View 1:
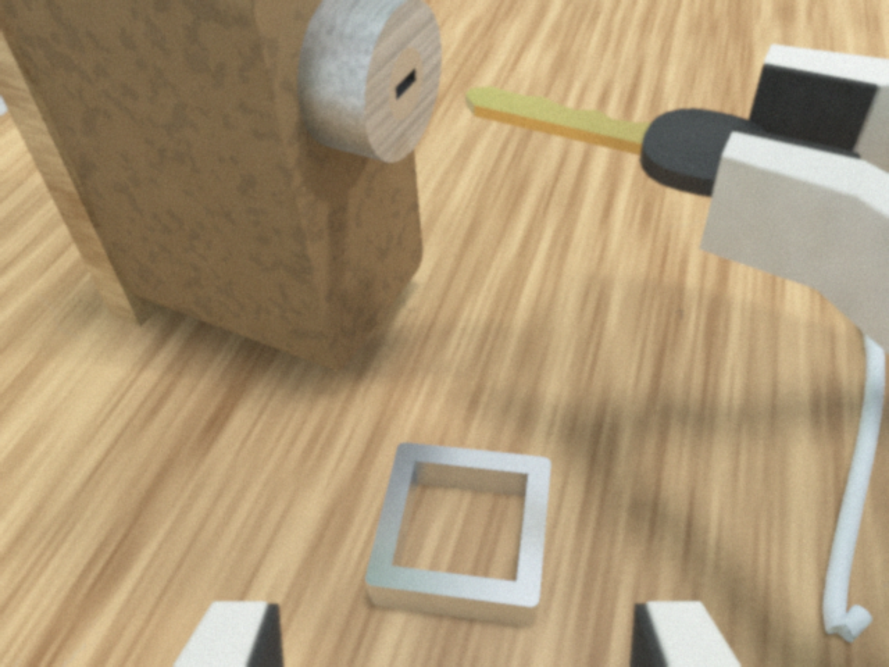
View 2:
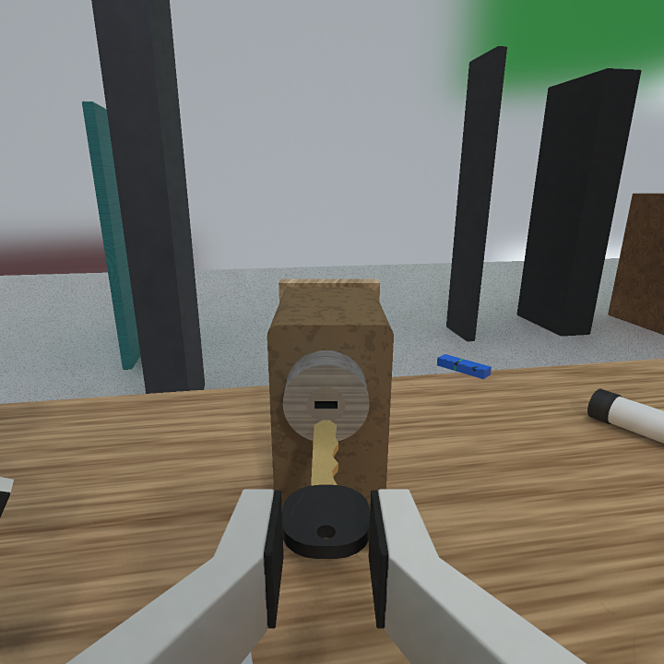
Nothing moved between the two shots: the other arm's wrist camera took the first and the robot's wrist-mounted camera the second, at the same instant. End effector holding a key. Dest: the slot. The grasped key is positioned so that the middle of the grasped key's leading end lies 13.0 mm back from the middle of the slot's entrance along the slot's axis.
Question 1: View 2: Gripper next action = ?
It's lined up and straight, so slide it straight in.
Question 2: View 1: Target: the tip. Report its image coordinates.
x=468, y=97
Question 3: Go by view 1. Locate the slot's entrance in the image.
x=405, y=83
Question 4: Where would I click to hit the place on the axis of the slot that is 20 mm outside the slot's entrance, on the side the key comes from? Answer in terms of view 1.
x=503, y=106
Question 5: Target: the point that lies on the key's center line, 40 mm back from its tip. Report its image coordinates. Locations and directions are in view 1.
x=686, y=146
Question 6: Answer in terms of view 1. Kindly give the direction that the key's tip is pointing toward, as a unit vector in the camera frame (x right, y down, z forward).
[-0.90, -0.30, 0.32]
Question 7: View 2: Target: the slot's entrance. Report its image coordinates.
x=326, y=404
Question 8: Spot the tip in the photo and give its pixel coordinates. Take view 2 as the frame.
x=326, y=423
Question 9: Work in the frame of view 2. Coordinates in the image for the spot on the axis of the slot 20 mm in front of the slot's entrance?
x=326, y=435
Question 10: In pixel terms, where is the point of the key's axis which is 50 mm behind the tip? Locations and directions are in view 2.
x=326, y=542
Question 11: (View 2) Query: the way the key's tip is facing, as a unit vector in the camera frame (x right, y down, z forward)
[0.00, -0.31, 0.95]
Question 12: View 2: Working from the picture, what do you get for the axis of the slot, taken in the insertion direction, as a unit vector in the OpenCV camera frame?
[0.00, -0.32, 0.95]
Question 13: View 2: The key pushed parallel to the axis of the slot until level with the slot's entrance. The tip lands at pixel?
x=326, y=404
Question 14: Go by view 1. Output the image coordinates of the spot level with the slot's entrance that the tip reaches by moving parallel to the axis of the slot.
x=405, y=82
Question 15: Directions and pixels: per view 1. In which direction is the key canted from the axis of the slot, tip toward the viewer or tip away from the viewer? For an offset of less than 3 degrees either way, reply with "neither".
neither
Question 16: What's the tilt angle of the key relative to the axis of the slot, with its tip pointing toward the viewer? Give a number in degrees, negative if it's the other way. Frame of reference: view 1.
0
